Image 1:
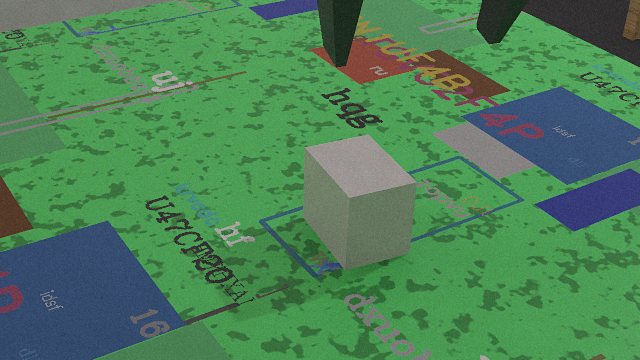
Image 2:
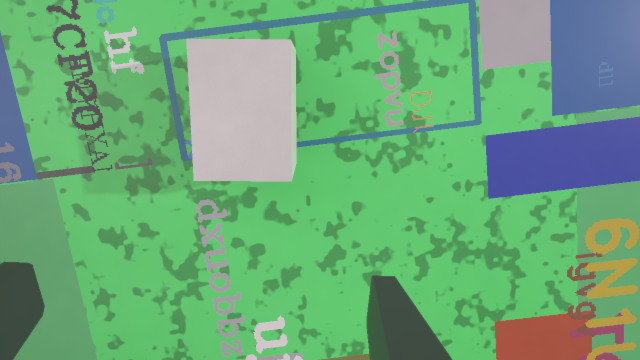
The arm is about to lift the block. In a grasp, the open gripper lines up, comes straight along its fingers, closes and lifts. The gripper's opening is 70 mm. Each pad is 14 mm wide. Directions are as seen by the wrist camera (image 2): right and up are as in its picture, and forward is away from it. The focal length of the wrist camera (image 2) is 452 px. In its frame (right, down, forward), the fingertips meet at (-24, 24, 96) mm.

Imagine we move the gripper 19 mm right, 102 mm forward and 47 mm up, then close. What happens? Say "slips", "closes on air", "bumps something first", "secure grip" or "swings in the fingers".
bumps something first

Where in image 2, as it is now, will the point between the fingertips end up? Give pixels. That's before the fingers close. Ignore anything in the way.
(308, 128)
